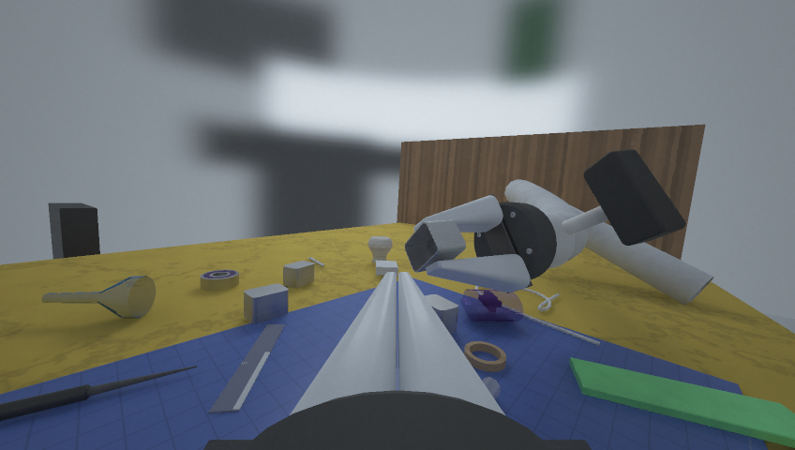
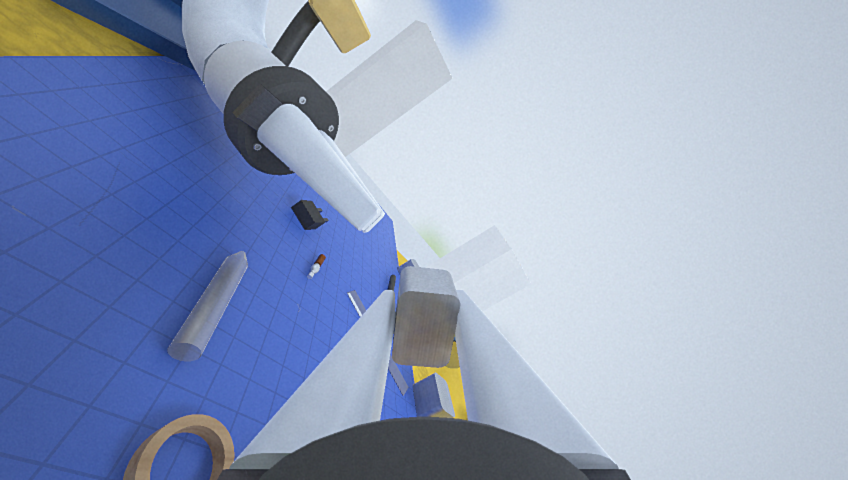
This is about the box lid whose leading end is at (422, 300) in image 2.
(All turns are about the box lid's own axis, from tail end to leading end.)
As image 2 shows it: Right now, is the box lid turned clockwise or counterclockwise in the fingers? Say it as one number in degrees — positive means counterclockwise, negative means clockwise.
-8
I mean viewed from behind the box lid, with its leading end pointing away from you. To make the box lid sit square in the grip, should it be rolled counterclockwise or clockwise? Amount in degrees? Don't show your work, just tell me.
Counterclockwise, 8°
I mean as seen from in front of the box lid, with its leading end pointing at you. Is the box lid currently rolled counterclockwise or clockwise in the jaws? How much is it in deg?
Counterclockwise, 8°
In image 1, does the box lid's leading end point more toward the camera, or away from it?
Toward
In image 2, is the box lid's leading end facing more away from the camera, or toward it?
Away
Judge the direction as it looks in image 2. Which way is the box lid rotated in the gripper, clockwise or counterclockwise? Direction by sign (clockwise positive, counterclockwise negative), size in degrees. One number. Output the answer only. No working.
8
